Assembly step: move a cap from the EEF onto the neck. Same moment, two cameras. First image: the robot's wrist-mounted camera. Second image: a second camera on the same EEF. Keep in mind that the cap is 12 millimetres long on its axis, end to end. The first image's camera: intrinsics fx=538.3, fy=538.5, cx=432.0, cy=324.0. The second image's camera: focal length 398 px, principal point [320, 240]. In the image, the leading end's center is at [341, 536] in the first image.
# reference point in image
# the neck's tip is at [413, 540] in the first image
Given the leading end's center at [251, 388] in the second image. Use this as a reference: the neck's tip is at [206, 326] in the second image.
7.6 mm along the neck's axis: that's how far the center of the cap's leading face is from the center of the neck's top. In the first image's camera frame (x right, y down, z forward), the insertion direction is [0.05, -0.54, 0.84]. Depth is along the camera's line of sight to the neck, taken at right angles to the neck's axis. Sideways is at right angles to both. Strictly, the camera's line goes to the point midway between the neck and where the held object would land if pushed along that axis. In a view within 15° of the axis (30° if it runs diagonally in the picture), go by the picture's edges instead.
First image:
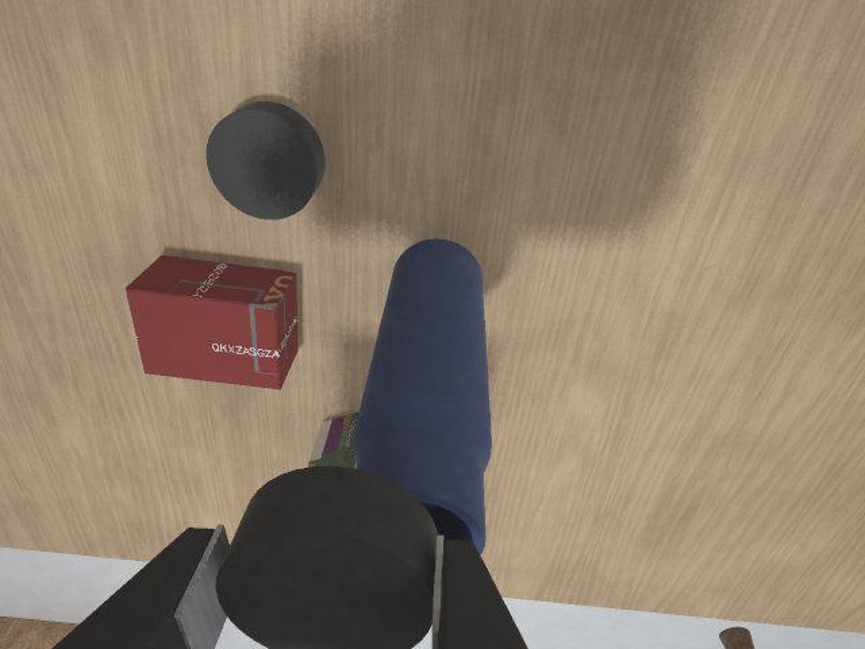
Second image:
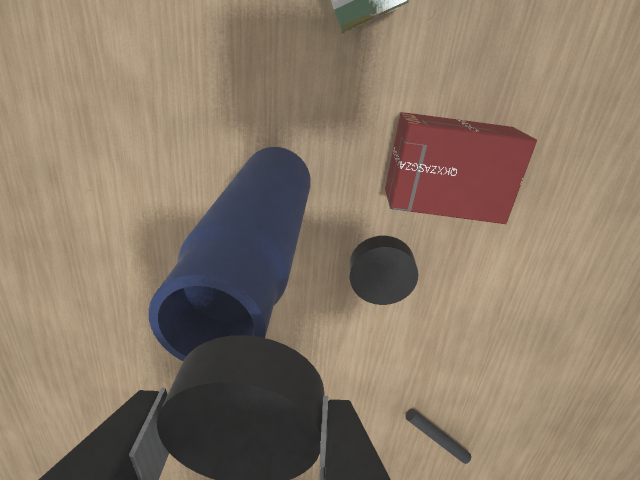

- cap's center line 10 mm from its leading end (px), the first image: [328, 590]
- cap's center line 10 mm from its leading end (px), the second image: [241, 428]
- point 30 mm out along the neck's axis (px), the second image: [150, 443]
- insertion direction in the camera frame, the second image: [0.06, -0.45, 0.89]
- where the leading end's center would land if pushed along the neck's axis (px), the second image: [258, 364]
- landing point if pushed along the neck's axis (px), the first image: [349, 500]

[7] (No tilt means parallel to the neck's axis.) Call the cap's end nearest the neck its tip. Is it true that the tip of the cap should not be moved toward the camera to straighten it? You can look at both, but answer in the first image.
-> No

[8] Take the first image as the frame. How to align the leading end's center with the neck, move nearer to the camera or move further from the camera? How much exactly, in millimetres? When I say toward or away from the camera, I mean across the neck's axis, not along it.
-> 9 mm further

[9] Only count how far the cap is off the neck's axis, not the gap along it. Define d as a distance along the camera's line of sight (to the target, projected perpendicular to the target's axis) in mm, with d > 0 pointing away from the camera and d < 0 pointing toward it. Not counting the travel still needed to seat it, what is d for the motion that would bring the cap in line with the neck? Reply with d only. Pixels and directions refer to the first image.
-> 9

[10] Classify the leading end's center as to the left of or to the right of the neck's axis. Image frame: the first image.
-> left

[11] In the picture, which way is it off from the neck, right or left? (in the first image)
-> left

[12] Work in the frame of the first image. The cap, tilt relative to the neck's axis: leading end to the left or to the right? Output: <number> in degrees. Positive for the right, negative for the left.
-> 1
